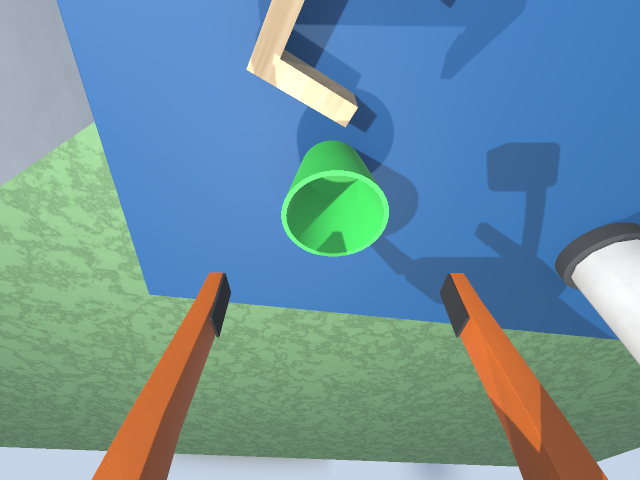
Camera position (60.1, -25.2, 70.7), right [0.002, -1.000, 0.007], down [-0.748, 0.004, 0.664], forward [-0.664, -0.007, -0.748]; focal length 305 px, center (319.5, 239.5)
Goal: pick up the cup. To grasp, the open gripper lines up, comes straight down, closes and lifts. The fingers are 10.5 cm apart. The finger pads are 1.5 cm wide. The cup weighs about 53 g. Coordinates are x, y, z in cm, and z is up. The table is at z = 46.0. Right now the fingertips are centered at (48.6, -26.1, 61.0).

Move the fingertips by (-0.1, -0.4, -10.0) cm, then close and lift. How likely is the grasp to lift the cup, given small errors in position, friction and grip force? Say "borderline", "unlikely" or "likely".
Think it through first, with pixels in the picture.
Open fingertips: (263, 178) and (406, 178)
Their height above the table: 4.9 cm
Way in: clear.
The fingers overlap it by 2.3 cm from their tips.
Width at the pads: 7.2 cm
Once gripped, the pads press on it about 20° from head-on.
Weight: about 53 g
Center of mass: (332, 189), 2.0 cm horizontally from the middle of where it's gripped
The pads can hold that.
Answer: likely

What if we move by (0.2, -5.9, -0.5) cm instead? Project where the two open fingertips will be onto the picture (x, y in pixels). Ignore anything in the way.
(349, 270) and (558, 271)

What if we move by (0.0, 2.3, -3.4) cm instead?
(201, 237) and (385, 238)

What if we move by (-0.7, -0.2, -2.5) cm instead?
(244, 256) and (429, 256)
